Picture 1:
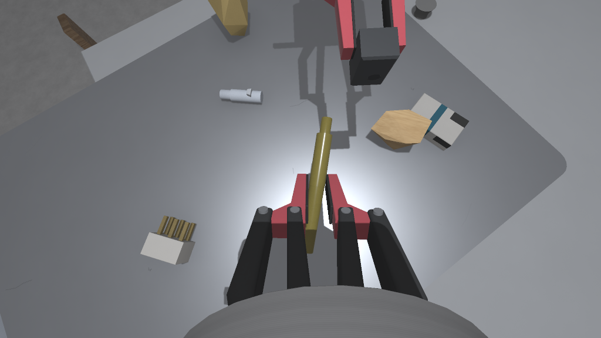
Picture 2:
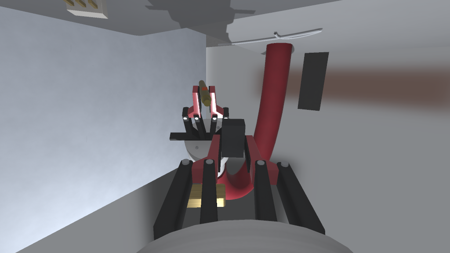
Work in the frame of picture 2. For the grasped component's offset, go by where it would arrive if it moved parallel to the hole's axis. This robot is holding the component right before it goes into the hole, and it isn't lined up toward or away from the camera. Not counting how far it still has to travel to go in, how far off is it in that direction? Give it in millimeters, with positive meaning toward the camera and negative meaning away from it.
+16.2 mm
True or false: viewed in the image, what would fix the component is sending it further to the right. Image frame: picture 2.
True
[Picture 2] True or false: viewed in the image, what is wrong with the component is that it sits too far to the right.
False
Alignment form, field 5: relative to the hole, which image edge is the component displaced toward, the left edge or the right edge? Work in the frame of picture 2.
Left edge
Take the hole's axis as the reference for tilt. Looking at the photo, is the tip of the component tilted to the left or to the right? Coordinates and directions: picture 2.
To the right.
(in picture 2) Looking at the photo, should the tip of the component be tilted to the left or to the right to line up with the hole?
To the left.
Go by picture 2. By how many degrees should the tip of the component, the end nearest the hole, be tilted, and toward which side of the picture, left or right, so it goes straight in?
11° to the left
